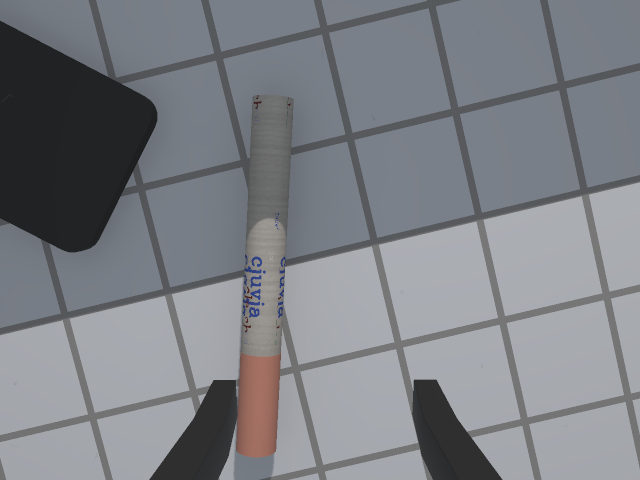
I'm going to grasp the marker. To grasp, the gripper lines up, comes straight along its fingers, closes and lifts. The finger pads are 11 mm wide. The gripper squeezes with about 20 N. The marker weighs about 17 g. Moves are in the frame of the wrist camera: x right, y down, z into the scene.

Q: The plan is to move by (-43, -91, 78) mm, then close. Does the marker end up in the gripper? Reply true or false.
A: false

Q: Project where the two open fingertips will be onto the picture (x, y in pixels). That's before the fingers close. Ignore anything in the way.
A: (153, 115) and (273, 114)
